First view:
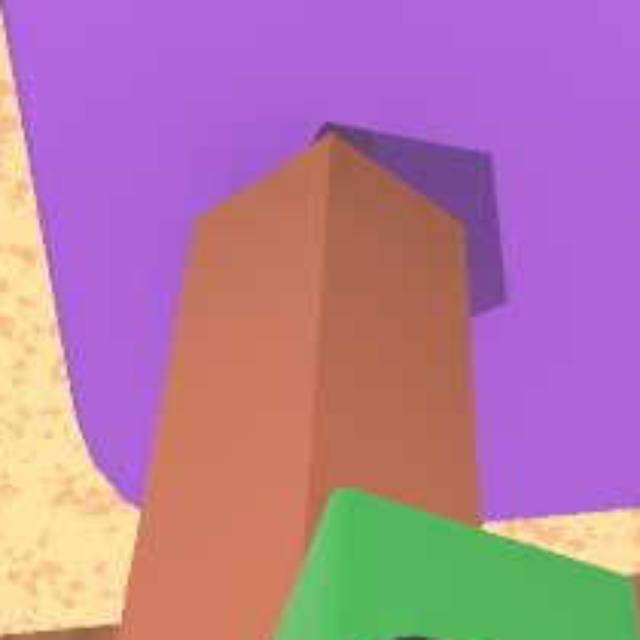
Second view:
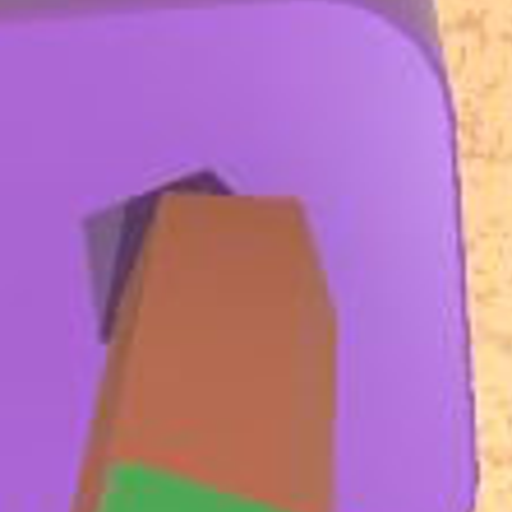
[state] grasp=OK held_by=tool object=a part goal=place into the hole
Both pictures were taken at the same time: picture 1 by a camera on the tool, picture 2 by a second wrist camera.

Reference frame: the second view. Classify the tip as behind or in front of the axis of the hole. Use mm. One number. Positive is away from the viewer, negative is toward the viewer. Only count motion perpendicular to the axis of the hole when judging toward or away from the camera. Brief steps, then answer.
The second view: tip at (229, 278), hole at (185, 272)
The first view: tip at (329, 258), hole at (385, 240)
Let g be the gap along the axis, d the offset away from the second view's camera, and s the offset to the right in the second view
s ≈ 3.6 mm
In the second view it looks 0.0 mm out along the axis: 0.46 g + 0.89 d - 0.02 s = 0.0
In the first view it looks 1.4 mm out along the axis: 0.45 g - 0.89 d - 0.02 s = 1.4
Solving: g = 1.7 mm, d = -0.8 mm
Answer: -0.8

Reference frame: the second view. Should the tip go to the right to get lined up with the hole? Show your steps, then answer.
Tip at (229, 278), hole at (185, 272)
Gap along the axis ≈ 1.7 mm
Pushed straight in, it lands at (230, 268)
Its miss has a component of 44.2 px to the right
Scale that way ≈ 12.39 px/mm
Offset = 44.2 / 12.39 = 3.6 mm
Answer: no

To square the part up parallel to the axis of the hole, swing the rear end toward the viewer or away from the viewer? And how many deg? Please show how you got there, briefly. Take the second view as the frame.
If it were straight, the part would be seen about 27° from end-on
It's seen about 28° from end-on
Its rear end leans 28 - 27 = 1° away from the viewer, so its tip points toward the viewer
Answer: 1 degree toward

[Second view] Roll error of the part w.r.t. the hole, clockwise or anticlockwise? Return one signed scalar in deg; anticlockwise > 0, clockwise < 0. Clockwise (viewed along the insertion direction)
-26
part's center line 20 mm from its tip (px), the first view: (319, 414)
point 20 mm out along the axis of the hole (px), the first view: (375, 393)
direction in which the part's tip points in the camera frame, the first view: [-0.06, -0.35, 0.94]
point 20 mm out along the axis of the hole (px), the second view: (169, 402)
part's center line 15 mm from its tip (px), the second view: (217, 375)
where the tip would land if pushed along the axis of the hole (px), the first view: (330, 246)

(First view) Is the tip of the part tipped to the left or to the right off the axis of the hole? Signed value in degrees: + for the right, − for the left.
-1

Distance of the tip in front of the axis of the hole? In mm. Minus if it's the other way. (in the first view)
-0.8

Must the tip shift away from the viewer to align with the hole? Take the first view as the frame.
no
